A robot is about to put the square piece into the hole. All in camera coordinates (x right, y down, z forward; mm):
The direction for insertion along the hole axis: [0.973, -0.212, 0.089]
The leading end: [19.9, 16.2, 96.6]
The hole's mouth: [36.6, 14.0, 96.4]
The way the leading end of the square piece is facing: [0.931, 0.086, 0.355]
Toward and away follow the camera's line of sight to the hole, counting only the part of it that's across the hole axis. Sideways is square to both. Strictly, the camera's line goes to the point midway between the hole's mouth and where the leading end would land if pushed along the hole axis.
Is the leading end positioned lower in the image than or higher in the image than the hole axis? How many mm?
higher, 1.8 mm
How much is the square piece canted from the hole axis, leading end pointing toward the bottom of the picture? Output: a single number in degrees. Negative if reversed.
12
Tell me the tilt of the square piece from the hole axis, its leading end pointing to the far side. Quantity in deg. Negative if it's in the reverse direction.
20
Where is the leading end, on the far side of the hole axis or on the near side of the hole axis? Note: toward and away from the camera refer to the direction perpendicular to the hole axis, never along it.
far side
